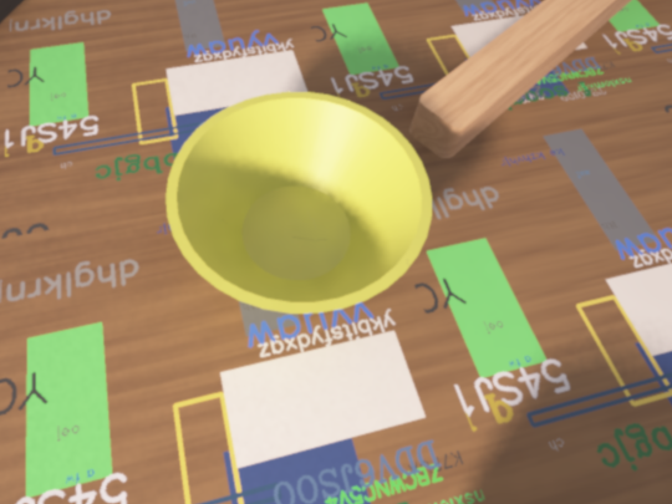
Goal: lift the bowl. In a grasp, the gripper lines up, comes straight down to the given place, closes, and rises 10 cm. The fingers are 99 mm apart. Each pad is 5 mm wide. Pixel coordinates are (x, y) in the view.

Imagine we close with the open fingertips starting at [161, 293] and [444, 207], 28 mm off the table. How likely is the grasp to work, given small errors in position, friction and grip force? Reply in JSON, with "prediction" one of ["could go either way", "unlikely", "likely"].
{"prediction": "could go either way"}
